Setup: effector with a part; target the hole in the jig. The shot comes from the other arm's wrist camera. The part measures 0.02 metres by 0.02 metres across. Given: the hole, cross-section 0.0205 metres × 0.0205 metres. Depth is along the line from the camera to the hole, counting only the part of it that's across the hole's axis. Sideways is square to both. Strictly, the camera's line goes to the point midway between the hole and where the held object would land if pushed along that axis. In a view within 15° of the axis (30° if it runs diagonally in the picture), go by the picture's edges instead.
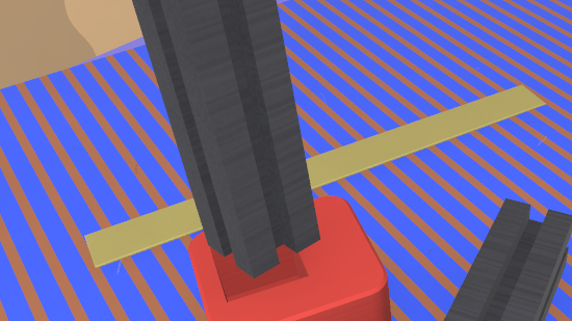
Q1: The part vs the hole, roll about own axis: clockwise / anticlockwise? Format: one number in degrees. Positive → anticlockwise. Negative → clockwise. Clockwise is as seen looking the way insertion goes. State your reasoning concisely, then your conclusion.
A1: Across its tip, its midline runs from (230, 261) to (296, 224)
Matched to the hole, that would run from (224, 253) to (303, 231)
So it's rolled about 22° anticlockwise
Answer: 22
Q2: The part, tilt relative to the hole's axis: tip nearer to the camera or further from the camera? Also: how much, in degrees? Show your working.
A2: If it were straight, the part would be seen about 47° from end-on
It's seen about 55° from end-on
Its back end leans 55 - 47 = 8° further from the camera, so its tip points nearer to the camera
Answer: Nearer, 8°
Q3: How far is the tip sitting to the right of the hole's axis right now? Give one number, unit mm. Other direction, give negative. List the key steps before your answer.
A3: Tip at (264, 242), hole at (258, 261)
Gap along the axis ≈ 5.6 mm
Pushed straight in, it lands at (268, 257)
Its miss has a component of 10.7 px to the right
Scale that way ≈ 4.04 px/mm
Offset = 10.7 / 4.04 = 2.6 mm
Answer: 2.6
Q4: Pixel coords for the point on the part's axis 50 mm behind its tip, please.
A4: (217, 52)
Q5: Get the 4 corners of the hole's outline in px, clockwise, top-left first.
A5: (209, 247), (286, 225), (308, 276), (226, 302)
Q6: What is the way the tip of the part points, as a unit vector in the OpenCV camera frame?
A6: [0.04, 0.80, 0.61]
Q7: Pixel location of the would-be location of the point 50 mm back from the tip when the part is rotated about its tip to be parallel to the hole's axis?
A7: (219, 66)
